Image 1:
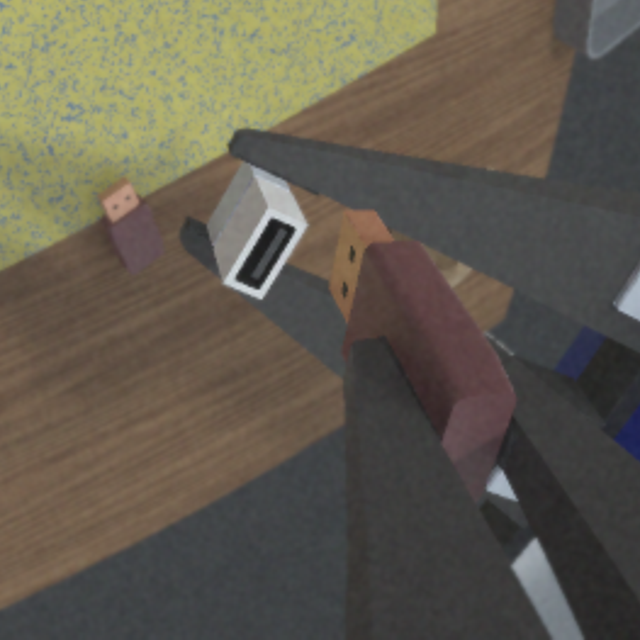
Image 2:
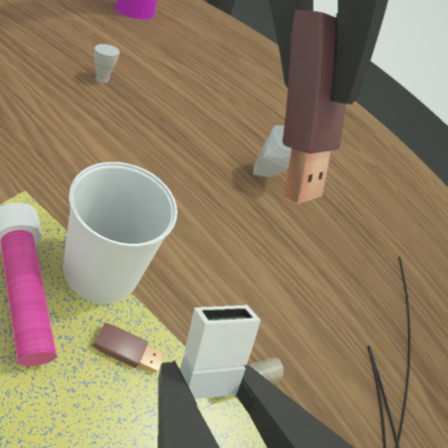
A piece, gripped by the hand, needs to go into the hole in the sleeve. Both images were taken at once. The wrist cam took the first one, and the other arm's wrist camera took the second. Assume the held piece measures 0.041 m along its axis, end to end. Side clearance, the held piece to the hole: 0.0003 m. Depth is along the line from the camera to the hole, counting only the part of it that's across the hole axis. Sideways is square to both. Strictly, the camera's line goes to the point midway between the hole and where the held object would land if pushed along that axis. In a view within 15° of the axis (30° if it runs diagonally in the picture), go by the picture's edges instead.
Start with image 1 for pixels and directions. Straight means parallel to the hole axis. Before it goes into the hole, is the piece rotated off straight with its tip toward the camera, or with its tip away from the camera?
It's rotated with its tip toward the camera.
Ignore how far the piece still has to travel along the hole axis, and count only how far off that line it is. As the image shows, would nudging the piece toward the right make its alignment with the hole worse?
Yes
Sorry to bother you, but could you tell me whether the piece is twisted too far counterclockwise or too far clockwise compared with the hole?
Counterclockwise
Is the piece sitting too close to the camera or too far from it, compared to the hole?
Too close
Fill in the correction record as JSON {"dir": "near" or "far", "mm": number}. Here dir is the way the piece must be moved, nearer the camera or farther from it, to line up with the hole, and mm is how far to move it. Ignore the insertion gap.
{"dir": "far", "mm": 10.6}
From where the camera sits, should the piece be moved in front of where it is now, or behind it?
behind
